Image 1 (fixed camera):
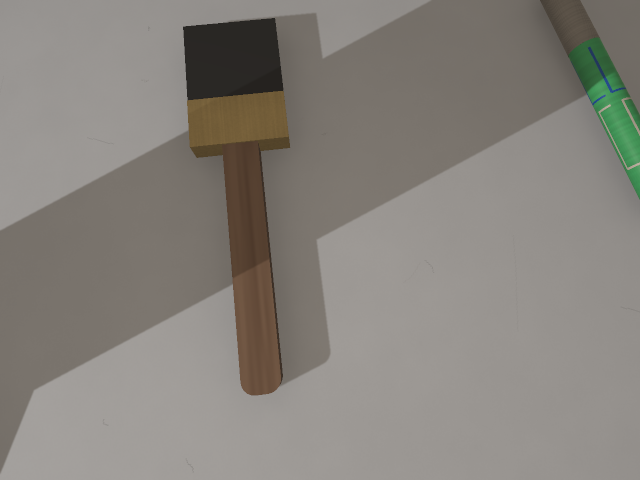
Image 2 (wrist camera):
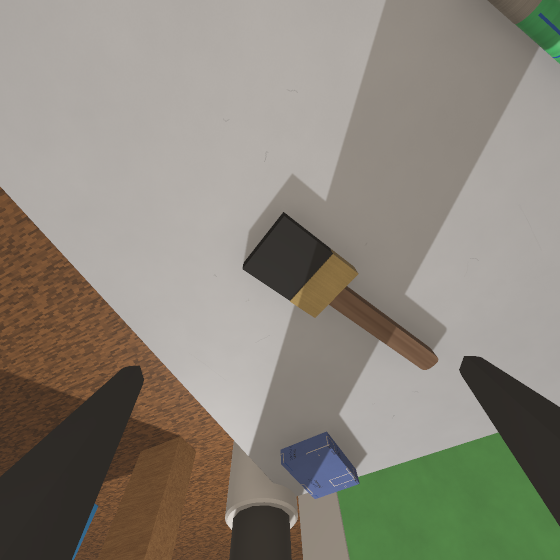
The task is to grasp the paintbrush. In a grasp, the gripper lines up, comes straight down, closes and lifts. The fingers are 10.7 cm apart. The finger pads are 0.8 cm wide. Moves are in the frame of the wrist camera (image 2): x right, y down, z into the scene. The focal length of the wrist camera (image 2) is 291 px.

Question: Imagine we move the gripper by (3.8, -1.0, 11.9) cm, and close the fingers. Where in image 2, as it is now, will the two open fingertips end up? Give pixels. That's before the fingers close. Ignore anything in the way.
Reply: (269, 307) and (413, 304)

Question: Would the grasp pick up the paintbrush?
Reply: No

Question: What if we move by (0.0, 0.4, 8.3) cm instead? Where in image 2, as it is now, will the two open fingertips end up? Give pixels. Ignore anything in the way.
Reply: (206, 336) and (378, 331)

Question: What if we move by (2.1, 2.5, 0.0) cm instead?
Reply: (204, 448) and (522, 437)
